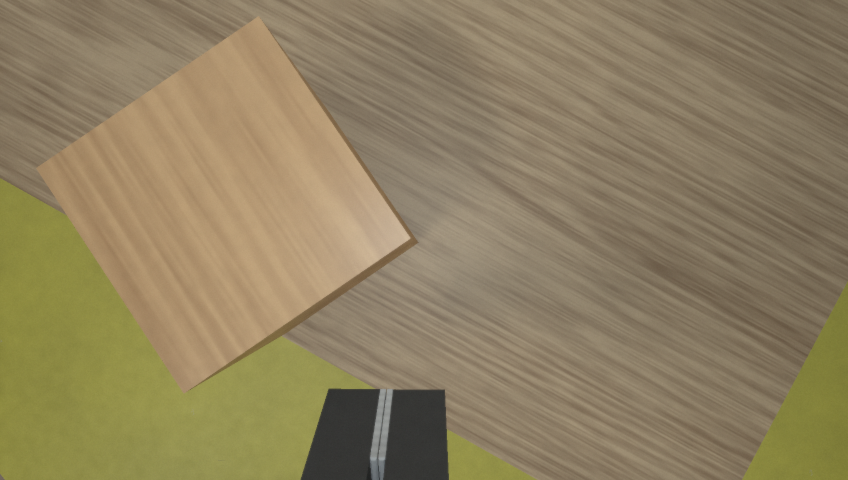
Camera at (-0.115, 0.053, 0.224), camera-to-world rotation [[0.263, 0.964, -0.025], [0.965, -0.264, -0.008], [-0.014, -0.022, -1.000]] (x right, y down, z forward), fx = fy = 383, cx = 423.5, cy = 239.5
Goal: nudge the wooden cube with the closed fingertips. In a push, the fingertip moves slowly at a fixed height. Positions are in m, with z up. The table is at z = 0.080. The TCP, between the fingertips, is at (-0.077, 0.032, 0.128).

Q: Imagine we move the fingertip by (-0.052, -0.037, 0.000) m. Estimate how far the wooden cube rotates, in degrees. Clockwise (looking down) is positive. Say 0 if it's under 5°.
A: 39
